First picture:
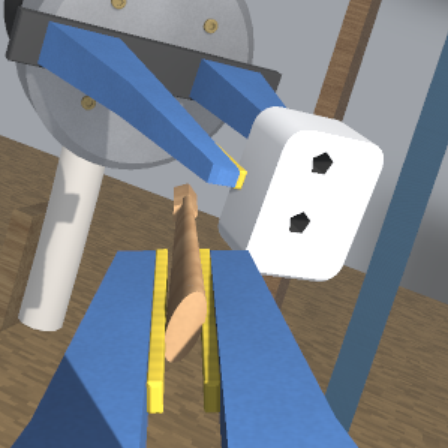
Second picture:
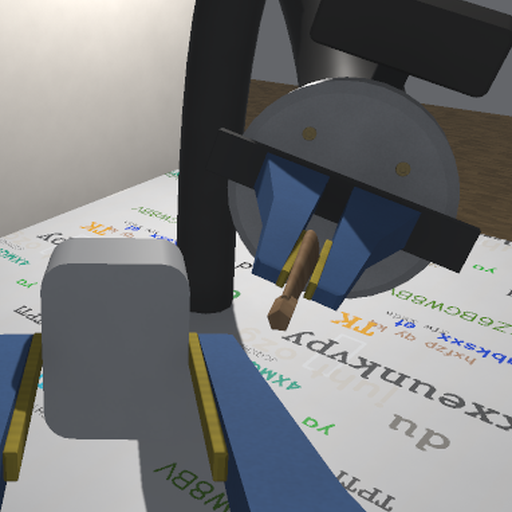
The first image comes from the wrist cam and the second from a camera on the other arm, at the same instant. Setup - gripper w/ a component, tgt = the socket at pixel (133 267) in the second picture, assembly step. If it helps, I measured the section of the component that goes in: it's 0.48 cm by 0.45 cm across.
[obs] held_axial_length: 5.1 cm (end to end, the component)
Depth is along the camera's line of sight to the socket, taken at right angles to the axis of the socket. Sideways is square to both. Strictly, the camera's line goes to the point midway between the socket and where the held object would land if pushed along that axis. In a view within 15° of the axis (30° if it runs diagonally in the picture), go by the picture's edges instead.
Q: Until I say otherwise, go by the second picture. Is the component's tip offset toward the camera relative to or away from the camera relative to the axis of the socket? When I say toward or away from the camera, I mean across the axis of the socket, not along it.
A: Away
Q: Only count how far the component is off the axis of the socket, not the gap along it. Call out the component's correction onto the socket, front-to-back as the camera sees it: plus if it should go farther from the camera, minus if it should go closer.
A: -18.9 mm
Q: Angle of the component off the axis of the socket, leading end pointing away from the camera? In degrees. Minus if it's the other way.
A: -7
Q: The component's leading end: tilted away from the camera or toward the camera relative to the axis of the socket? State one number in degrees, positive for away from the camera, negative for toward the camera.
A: -7
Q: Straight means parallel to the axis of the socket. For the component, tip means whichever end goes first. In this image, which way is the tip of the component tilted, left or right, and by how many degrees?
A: Left, 19 degrees
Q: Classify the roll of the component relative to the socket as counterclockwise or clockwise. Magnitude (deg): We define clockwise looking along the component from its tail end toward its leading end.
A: Clockwise, 2°
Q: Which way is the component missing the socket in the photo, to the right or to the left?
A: It's missing it to the right.
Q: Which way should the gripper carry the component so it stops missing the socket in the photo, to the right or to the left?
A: It should carry it to the left.
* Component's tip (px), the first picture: (184, 194)
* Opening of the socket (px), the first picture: (321, 163)
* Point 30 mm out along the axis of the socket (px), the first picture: (404, 229)
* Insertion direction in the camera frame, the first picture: [-0.36, -0.35, 0.87]
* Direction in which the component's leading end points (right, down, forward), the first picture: [-0.02, -0.28, 0.96]
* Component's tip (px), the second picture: (278, 321)
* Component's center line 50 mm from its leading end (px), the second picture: (309, 251)
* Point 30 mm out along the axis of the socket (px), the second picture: (133, 225)
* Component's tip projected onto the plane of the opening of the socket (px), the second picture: (279, 323)
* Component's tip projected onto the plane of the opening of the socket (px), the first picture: (182, 192)
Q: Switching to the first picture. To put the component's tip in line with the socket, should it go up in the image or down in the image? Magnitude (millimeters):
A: Up, 23.9 mm
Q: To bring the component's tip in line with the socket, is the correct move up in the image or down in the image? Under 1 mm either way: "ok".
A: Up
